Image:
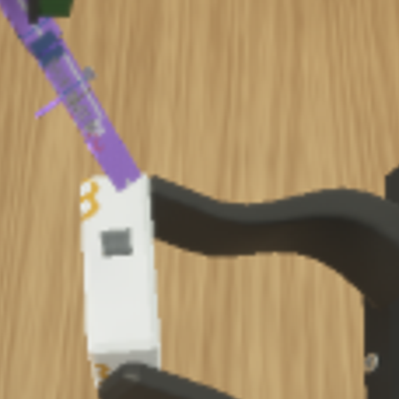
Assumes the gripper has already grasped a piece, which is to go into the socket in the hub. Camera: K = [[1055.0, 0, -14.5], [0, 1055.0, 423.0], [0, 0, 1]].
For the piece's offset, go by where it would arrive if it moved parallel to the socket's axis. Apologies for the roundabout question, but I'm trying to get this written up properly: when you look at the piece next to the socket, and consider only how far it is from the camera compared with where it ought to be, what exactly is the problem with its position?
It's too far from the camera
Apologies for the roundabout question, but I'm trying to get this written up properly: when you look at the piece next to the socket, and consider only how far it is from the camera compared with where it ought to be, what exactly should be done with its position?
Move it closer to the camera
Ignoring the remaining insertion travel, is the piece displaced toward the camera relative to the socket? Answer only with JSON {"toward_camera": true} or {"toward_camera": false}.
{"toward_camera": false}
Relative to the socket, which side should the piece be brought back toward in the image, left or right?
Left
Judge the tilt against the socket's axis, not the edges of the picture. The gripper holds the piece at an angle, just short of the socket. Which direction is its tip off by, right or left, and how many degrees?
Right, 15 degrees
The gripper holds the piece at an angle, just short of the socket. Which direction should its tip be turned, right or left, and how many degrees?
Left, 15 degrees
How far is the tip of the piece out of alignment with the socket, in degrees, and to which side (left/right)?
15 degrees, right
